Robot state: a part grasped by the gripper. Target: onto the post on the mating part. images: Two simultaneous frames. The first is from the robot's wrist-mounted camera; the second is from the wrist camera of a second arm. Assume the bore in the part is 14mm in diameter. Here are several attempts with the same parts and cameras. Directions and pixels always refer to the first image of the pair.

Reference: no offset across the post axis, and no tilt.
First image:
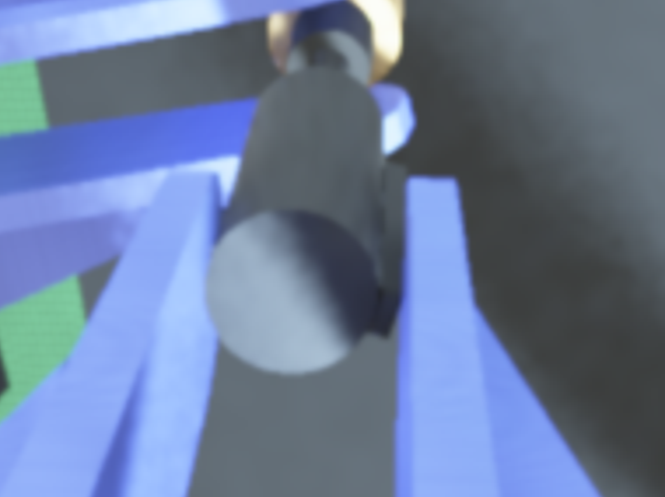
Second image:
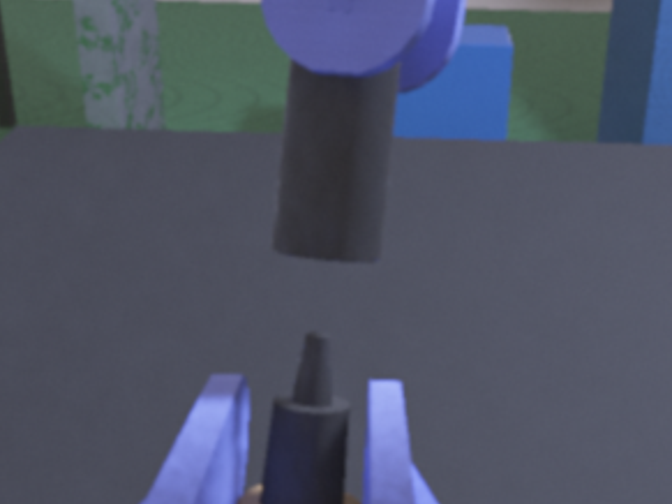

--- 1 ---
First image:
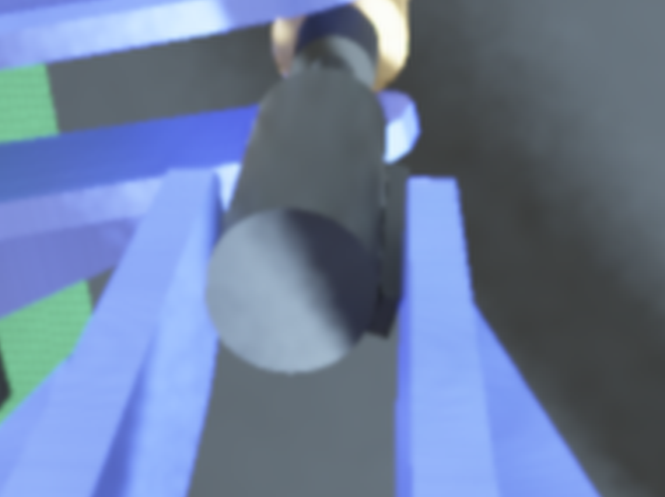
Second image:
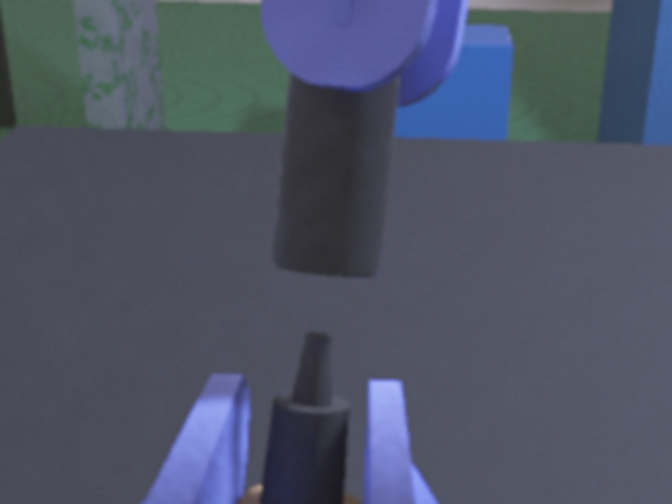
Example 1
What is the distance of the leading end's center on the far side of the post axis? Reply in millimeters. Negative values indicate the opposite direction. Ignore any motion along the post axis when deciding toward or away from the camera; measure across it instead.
+0.1
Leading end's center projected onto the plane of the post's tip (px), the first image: (327,103)
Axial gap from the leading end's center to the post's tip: 9.7 mm

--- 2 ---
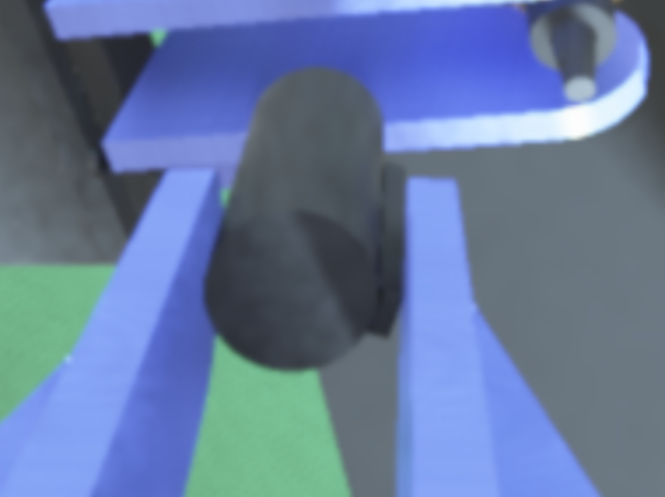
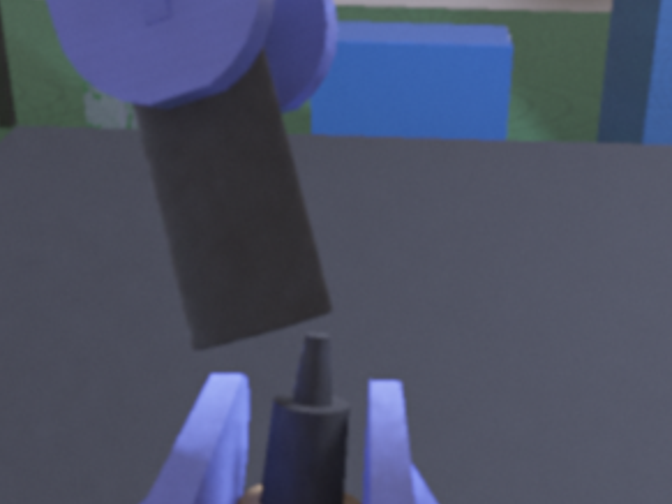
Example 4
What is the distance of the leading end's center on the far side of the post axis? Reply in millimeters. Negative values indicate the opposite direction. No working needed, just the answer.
+1.2
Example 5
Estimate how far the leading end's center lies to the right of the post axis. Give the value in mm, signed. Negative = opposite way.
-32.0
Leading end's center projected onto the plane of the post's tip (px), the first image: (321,98)
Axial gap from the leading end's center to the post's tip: 5.6 mm
